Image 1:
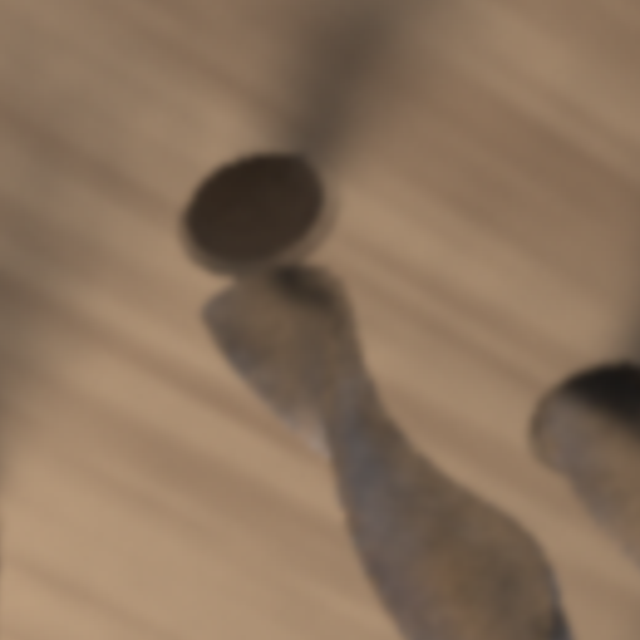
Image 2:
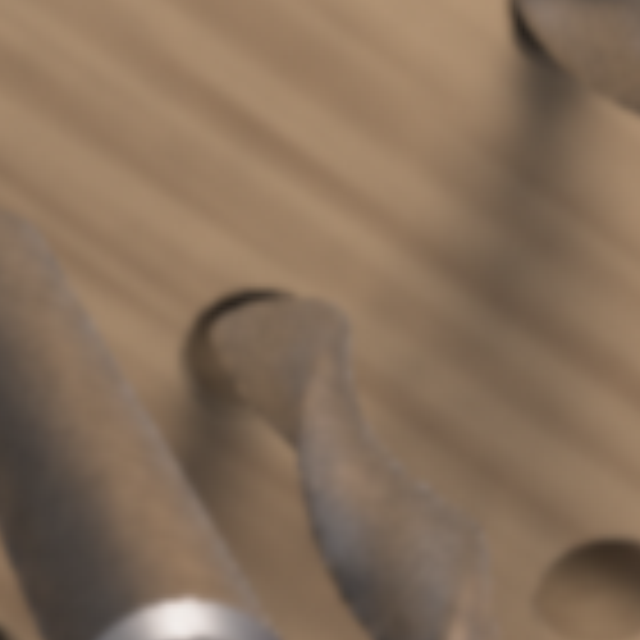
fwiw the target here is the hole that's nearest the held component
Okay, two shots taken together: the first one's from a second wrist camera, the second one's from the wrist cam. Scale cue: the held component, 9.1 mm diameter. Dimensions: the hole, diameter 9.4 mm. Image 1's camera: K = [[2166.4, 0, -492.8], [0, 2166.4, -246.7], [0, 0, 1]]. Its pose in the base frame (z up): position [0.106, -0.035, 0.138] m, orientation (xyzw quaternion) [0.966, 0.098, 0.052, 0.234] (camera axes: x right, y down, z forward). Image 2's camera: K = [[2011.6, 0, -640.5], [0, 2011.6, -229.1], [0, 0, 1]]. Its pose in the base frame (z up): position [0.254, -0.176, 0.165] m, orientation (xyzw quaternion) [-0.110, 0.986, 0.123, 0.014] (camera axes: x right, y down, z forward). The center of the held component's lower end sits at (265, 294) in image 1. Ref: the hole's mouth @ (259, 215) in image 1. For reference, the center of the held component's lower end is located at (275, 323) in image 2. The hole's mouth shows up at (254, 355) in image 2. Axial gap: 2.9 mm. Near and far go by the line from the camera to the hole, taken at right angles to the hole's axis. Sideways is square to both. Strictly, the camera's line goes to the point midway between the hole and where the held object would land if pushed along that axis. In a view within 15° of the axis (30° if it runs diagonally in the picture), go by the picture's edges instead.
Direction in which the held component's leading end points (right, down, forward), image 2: [0.12, -0.30, 0.95]
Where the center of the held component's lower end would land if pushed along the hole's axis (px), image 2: (260, 303)
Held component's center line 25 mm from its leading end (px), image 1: (463, 579)
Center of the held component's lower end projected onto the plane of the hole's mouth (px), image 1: (249, 264)
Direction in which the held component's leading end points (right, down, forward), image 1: [-0.12, -0.40, 0.91]

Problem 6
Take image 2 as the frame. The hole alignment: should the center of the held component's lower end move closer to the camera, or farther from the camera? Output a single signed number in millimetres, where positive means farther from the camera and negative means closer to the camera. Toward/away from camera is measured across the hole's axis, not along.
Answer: 3

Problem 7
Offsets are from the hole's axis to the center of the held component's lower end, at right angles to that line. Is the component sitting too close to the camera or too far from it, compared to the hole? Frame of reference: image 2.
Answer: Too close

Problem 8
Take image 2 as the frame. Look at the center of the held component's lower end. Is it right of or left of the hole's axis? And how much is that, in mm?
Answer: Right, 3 mm

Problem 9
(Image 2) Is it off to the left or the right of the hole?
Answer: right
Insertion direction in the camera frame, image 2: [0.06, -0.24, 0.97]

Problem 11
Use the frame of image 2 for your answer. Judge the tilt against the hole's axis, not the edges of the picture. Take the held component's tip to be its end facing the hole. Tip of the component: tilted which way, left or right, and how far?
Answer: 5.1° to the right

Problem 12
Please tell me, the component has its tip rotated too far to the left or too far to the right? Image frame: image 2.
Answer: Too far to the right.
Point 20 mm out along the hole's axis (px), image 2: (372, 518)
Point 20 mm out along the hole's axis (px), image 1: (384, 441)

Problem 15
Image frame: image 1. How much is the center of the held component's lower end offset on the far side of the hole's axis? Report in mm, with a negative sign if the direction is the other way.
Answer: 4
